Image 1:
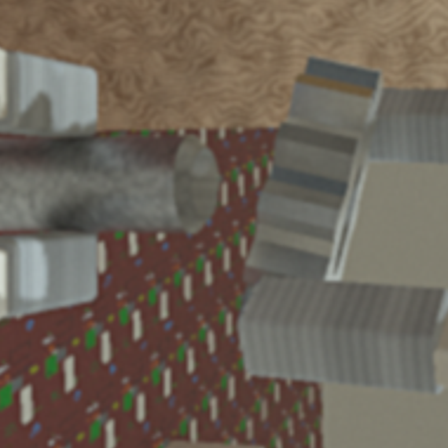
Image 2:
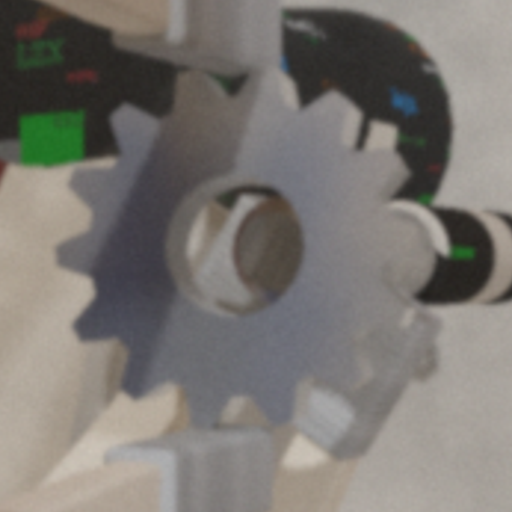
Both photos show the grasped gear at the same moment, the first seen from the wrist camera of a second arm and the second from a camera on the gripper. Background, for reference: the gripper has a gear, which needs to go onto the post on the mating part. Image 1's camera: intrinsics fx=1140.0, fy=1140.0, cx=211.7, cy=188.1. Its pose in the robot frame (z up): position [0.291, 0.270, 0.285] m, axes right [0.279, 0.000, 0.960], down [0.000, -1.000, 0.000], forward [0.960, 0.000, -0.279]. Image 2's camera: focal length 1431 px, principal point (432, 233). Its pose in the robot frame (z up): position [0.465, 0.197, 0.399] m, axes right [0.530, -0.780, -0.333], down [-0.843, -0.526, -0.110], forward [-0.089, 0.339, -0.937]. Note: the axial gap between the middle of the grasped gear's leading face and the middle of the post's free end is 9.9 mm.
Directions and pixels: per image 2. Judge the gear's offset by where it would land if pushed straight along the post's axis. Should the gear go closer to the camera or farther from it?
Farther

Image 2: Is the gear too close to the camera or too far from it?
Too close

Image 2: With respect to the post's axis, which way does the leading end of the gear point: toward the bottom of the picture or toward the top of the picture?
Down

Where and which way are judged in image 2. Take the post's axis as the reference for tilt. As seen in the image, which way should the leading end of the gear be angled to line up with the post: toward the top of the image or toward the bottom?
top

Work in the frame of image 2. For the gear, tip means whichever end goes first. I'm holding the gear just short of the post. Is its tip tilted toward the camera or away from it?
Away from the camera.

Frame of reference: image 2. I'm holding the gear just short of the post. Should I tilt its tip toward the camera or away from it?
Toward the camera.

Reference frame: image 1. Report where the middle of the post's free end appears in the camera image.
(205, 184)

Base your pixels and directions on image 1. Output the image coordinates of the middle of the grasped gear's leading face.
(278, 203)

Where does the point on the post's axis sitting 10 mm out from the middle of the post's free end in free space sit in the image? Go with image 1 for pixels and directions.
(276, 184)

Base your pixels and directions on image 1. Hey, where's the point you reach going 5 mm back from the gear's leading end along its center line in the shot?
(315, 212)

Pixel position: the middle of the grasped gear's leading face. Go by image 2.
(253, 250)

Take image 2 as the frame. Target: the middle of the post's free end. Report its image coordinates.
(272, 250)

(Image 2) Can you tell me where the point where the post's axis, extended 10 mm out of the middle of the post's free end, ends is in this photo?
(230, 249)

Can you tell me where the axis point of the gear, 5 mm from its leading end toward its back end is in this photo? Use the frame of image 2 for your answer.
(243, 247)

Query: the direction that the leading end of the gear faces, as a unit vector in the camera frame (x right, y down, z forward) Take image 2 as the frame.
[0.09, 0.07, 0.99]

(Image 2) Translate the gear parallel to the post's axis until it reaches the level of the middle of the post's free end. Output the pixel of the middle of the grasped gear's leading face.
(293, 251)

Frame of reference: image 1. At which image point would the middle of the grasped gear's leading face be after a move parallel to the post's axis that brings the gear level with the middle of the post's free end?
(209, 202)

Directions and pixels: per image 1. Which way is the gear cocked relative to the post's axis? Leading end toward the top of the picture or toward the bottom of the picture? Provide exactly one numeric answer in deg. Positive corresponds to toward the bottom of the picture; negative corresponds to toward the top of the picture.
-13

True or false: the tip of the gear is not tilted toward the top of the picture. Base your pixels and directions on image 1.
False

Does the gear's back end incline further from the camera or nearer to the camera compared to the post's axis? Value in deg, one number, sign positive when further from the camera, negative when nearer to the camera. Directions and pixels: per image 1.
11

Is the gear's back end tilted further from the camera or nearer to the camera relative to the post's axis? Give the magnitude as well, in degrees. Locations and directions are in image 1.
Further, 11°
